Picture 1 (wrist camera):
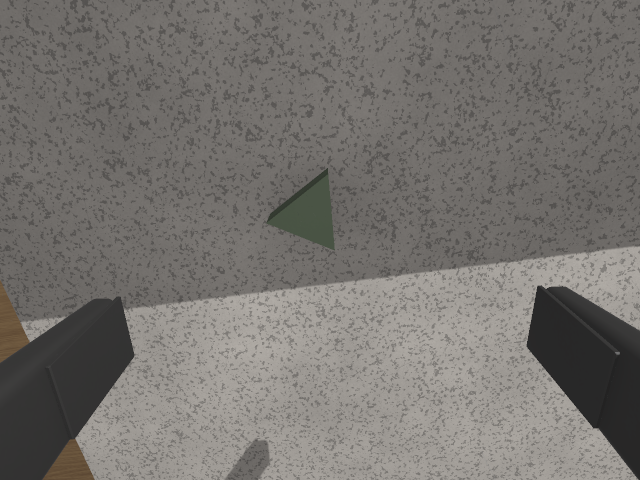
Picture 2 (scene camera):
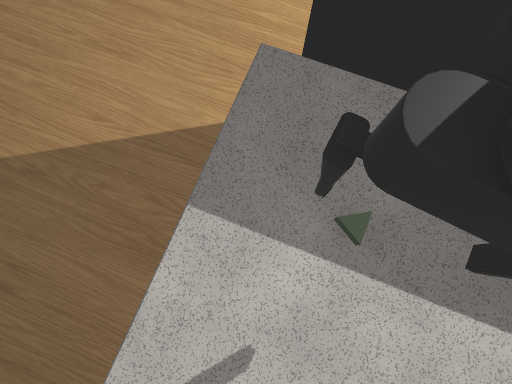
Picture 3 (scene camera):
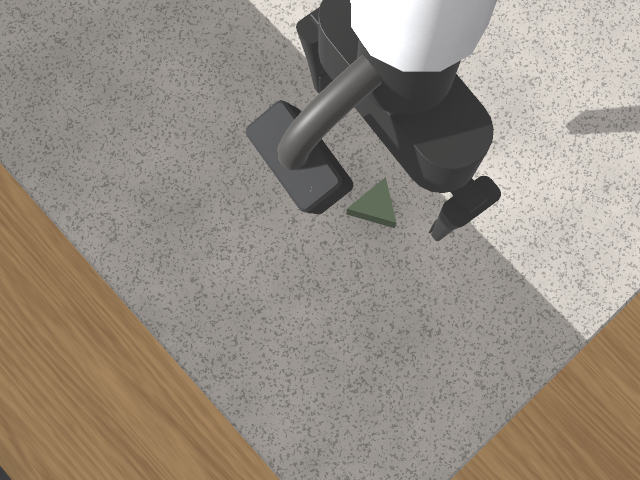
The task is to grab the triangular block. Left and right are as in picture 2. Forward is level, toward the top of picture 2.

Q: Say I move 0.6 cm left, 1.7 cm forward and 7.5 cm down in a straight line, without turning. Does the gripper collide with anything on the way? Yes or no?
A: No
